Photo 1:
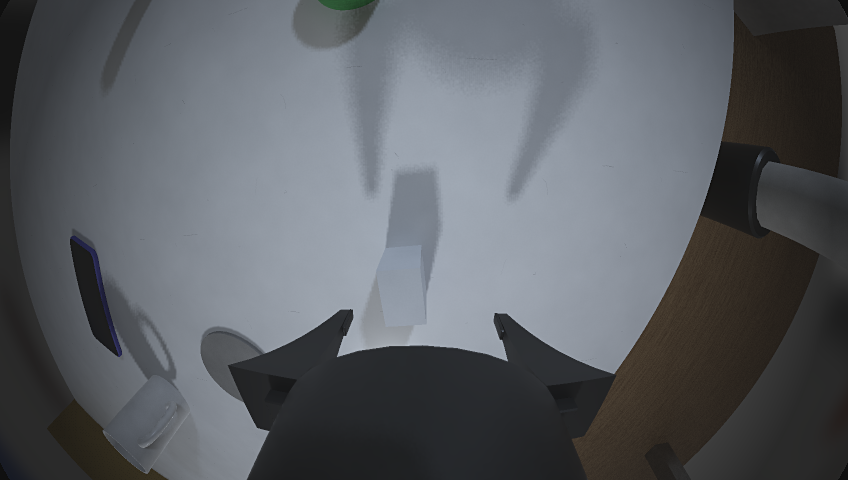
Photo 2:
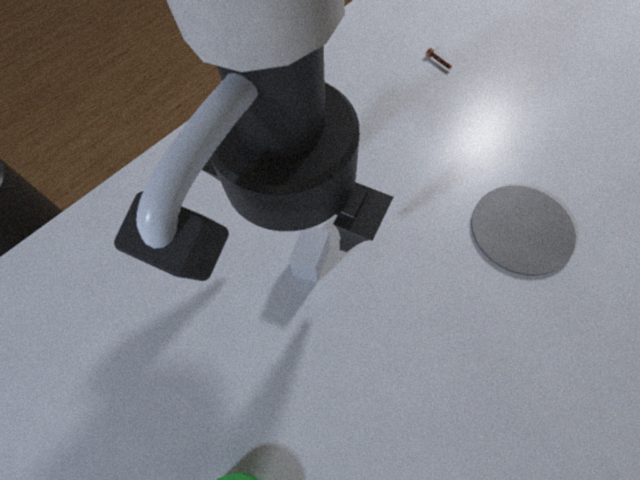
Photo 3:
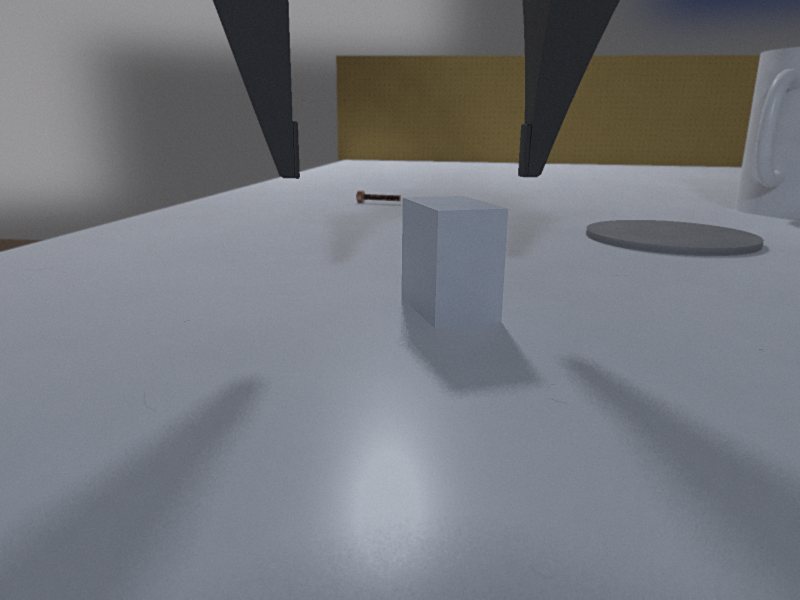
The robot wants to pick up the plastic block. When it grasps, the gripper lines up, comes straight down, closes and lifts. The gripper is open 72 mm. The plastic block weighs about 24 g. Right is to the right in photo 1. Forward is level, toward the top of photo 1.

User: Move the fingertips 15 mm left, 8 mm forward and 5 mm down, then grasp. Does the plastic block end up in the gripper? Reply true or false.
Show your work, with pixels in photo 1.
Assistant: Open fingertips: [326, 294] and [464, 299]
Their height above the table: 38 mm
Way in: clear.
Between the pads: nothing. They close 3 mm short of it.
Answer: false
